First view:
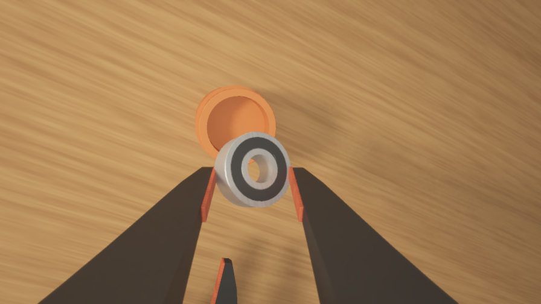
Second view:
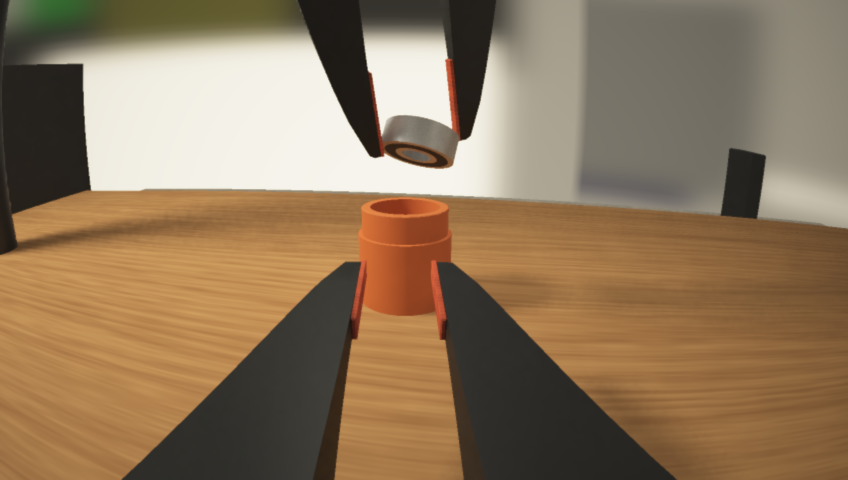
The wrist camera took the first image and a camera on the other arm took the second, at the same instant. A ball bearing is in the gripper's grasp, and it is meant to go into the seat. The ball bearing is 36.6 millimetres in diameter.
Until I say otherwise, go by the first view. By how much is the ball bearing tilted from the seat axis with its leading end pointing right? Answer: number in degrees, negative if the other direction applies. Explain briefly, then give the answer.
Leading end at (247, 171)
10 mm back along its center line: (257, 169)
If it were straight, that would be at (251, 176)
The difference has a component of 6.4 px right
At about 2.02 px/mm, that's 6.4 / 2.02 = 3.2 mm
Its rear end leans asin(3.2 / 10) = 19° that way, so its leading end points left
Final answer: -19
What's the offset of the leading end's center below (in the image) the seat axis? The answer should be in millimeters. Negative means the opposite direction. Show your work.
Leading end at (247, 171), seat at (238, 127)
Gap along the axis ≈ 29.1 mm
Pushed straight in, it lands at (239, 160)
Its miss has a component of 32.2 px down in the image
Scale that way ≈ 1.64 px/mm
Offset = 32.2 / 1.64 = 19.6 mm
Final answer: 19.6
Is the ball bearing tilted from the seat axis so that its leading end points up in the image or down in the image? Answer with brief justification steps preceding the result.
Leading end at (247, 171)
10 mm back along its center line: (257, 169)
If it were straight, that would be at (251, 176)
The difference has a component of 6.1 px up in the image
At about 1.99 px/mm, that's 6.1 / 1.99 = 3.1 mm
Its rear end leans asin(3.1 / 10) = 18° that way, so its leading end points down in the image
Final answer: Down
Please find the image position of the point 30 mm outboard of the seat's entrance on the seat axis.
(247, 134)
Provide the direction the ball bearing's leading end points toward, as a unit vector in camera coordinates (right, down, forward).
[-0.52, 0.16, 0.84]
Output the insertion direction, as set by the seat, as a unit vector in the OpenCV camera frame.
[-0.24, -0.18, 0.96]
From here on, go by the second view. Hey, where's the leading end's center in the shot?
(416, 155)
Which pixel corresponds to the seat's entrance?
(405, 206)
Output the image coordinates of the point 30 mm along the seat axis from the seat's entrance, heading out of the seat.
(405, 149)
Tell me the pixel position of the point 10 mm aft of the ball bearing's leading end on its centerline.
(420, 136)
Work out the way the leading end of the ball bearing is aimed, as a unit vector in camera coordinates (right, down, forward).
[-0.23, 0.97, -0.10]
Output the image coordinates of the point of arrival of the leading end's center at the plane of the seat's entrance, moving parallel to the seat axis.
(415, 214)
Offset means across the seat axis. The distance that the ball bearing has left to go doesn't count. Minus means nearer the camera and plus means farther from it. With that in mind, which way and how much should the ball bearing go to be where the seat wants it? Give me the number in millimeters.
+18.9 mm
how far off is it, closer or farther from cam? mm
closer, 18.9 mm
